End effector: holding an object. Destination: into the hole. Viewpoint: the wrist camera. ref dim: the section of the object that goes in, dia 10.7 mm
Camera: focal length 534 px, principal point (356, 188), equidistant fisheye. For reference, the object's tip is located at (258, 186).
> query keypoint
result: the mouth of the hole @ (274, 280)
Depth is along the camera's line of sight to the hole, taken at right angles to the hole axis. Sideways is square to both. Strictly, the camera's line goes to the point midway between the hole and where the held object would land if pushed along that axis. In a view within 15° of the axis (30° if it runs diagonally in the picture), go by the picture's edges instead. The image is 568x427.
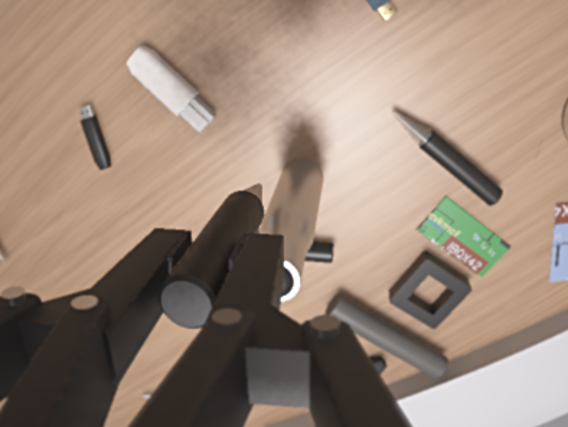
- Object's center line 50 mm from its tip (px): (219, 249)
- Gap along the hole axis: 9.1 mm
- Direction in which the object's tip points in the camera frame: [0.02, -0.30, 0.95]
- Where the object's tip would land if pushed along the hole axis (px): (263, 176)
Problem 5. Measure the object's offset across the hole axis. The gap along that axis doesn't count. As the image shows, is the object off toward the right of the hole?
No
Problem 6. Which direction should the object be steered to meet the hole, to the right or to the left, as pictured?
It should be steered to the right.
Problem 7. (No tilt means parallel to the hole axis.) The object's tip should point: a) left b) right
a
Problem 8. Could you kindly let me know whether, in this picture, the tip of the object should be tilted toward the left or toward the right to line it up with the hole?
The tip should be tilted toward the left.
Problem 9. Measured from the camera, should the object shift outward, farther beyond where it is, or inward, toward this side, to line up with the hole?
Outward
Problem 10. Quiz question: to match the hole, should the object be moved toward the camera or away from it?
Away from it
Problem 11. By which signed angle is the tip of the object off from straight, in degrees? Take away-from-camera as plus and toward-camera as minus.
+4°
